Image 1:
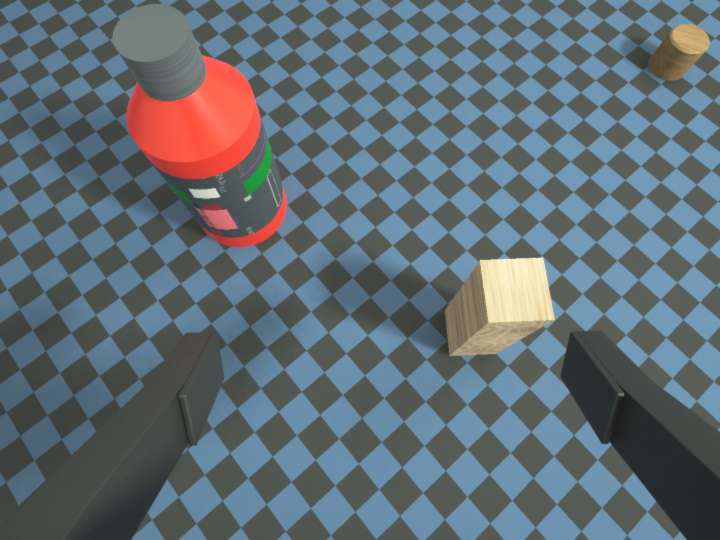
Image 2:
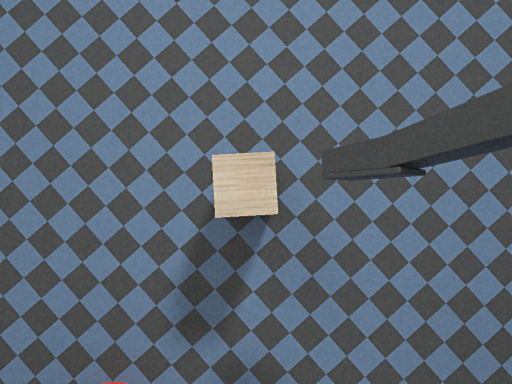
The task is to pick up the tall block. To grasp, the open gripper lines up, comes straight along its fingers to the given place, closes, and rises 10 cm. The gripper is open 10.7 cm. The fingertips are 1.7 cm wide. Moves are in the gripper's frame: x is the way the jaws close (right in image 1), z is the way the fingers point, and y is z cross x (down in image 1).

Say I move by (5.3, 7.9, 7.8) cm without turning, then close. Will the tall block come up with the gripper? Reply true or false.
false

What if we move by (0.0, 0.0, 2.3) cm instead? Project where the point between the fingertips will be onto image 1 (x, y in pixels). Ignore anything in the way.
(388, 316)

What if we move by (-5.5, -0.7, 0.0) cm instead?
(213, 335)

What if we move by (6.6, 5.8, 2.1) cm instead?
(546, 438)

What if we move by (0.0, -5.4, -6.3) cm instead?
(433, 304)
